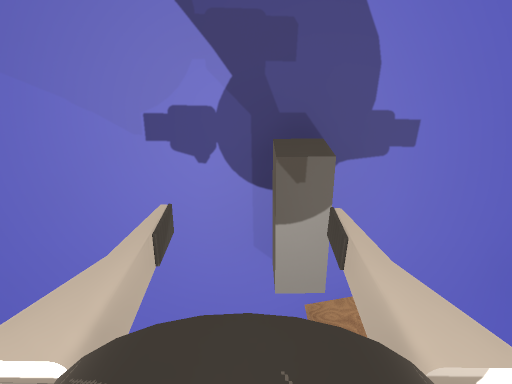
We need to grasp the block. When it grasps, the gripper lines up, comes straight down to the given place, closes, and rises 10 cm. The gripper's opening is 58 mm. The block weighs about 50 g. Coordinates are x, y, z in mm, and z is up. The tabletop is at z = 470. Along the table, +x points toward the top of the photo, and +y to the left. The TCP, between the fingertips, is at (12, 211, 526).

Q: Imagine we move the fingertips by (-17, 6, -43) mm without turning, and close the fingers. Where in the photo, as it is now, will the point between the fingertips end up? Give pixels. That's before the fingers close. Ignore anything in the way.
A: (241, 210)

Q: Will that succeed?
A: No.
